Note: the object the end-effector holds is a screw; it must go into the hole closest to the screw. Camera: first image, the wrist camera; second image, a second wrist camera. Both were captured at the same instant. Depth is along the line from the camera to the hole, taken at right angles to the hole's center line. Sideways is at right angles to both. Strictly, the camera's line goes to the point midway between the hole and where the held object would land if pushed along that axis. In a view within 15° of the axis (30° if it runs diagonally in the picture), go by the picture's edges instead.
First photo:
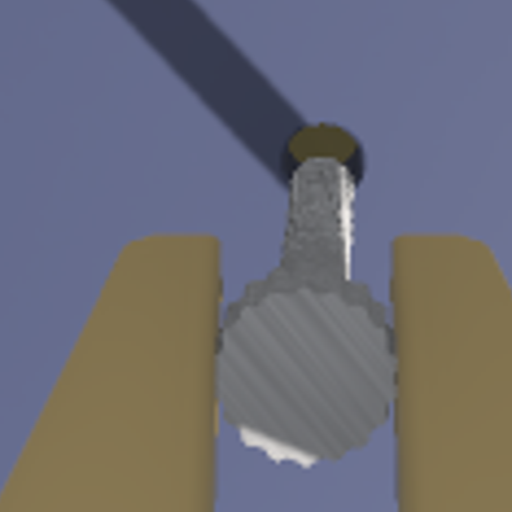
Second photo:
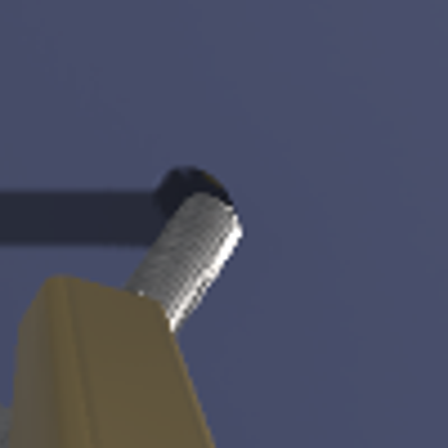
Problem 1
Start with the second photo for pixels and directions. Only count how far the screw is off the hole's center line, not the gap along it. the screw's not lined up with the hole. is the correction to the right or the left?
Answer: to the left
